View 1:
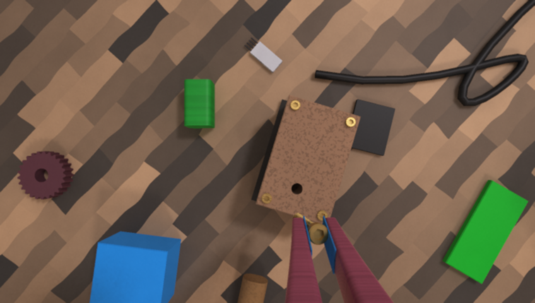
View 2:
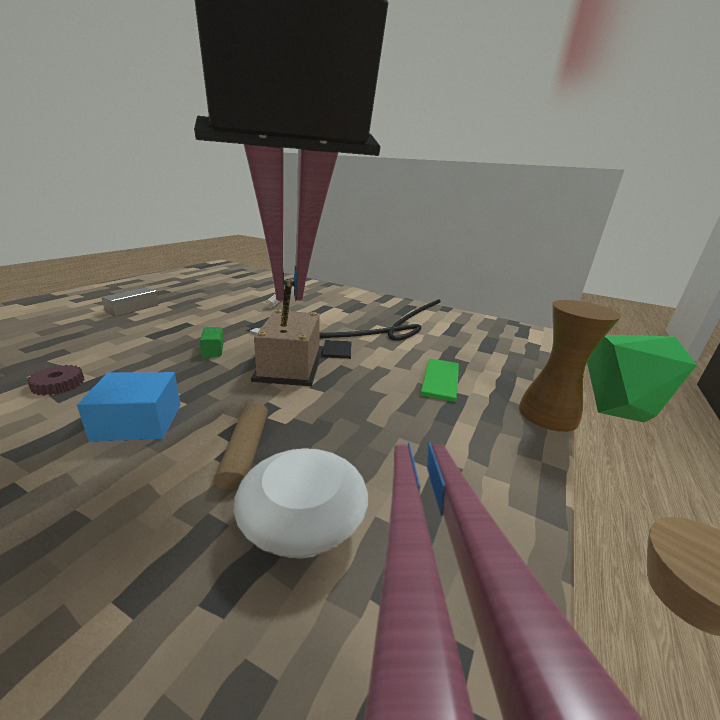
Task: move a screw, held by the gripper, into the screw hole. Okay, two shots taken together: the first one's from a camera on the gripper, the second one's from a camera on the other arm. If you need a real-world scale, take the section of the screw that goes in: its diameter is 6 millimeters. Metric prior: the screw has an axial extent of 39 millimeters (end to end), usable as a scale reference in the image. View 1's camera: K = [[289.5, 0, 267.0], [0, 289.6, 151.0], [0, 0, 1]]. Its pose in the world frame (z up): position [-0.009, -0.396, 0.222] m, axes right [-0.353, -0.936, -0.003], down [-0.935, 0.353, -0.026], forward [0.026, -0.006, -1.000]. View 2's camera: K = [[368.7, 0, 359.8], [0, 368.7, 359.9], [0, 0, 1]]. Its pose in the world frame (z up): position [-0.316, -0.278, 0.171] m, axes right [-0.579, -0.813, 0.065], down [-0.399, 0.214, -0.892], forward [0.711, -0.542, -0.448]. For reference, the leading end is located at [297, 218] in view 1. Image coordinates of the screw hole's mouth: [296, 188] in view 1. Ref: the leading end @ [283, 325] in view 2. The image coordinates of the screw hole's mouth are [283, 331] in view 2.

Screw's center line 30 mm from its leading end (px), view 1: [312, 229]
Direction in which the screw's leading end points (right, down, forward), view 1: [-0.13, 0.04, 0.99]
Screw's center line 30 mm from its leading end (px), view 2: [287, 291]
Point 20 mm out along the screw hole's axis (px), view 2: [282, 310]
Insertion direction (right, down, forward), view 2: [-0.06, 0.89, 0.45]
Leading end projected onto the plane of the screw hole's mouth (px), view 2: [284, 338]
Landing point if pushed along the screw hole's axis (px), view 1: [295, 214]
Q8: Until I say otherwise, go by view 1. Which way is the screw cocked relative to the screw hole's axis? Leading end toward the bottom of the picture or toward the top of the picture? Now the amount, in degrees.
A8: Down, 1°
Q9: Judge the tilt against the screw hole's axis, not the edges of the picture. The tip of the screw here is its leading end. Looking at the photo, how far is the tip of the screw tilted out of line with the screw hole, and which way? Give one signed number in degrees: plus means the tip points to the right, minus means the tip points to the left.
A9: -8°
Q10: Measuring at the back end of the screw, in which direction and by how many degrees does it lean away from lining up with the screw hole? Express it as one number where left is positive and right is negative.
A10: -8°
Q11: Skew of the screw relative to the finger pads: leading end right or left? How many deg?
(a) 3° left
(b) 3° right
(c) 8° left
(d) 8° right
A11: c
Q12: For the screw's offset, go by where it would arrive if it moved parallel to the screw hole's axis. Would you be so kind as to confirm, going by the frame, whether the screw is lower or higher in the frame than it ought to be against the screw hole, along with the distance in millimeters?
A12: Lower, 16 mm
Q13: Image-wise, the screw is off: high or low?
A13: Low
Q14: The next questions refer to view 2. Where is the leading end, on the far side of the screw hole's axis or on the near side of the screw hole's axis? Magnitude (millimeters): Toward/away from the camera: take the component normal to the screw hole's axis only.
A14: Near side, 16 mm
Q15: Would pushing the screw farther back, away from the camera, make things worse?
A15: No
